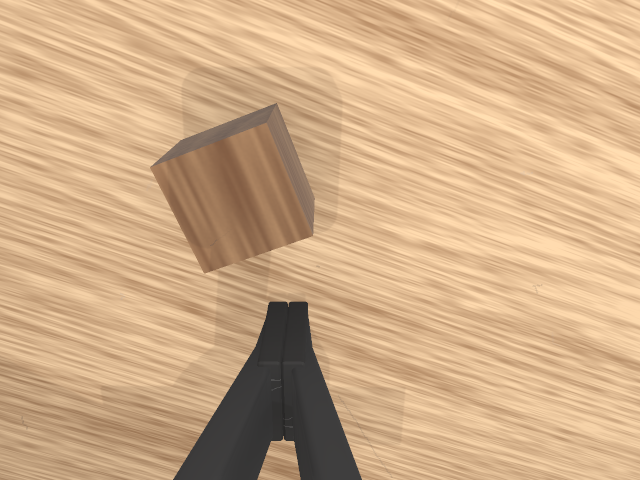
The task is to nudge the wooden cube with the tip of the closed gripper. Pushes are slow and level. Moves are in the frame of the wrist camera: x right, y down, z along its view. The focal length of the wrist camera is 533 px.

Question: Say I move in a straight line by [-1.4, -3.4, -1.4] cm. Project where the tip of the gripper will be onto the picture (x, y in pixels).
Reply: [237, 223]

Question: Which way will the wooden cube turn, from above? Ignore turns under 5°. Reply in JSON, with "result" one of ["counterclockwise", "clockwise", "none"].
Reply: {"result": "clockwise"}

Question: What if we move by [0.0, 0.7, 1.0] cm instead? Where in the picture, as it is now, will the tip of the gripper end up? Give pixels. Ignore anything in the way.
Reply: [291, 351]
